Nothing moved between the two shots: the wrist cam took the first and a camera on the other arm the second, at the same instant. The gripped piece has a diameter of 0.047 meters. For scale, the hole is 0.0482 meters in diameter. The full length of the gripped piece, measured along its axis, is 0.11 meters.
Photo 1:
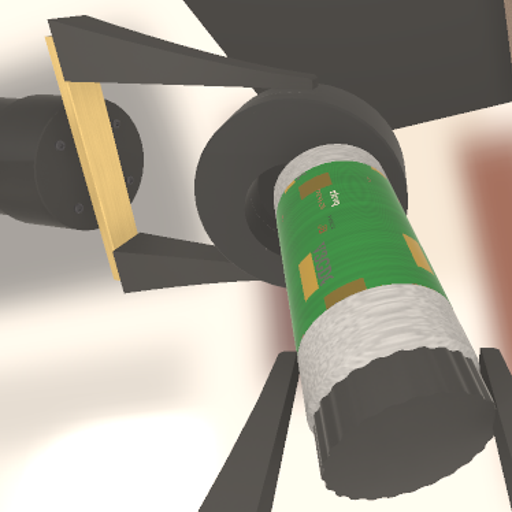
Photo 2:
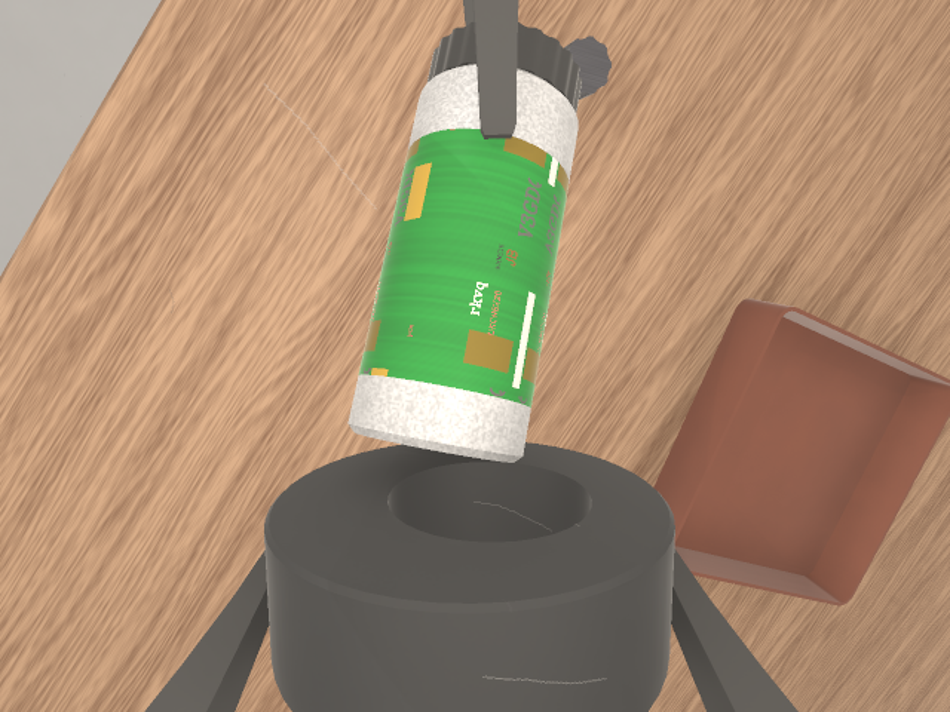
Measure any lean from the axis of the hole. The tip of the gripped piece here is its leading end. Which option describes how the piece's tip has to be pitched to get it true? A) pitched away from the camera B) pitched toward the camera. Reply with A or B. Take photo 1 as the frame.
A

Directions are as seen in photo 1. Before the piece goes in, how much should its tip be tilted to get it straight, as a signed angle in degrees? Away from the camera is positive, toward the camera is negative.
+5.7°

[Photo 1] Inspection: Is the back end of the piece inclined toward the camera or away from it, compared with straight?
The back end is inclined 5.7° away from the camera.

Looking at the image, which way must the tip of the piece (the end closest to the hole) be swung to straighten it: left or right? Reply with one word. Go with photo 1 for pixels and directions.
right

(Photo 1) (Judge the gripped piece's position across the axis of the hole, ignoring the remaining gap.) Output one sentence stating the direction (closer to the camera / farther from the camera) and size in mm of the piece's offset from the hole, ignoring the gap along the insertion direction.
The piece is 18.1 mm closer to the camera.

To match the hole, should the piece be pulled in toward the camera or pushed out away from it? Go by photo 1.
Pushed out

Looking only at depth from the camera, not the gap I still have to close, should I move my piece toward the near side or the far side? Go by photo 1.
Toward the far side.

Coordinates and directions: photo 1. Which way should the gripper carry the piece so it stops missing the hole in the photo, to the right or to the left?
It should carry it to the left.

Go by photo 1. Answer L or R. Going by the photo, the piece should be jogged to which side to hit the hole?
L

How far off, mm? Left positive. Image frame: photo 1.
-10.0 mm
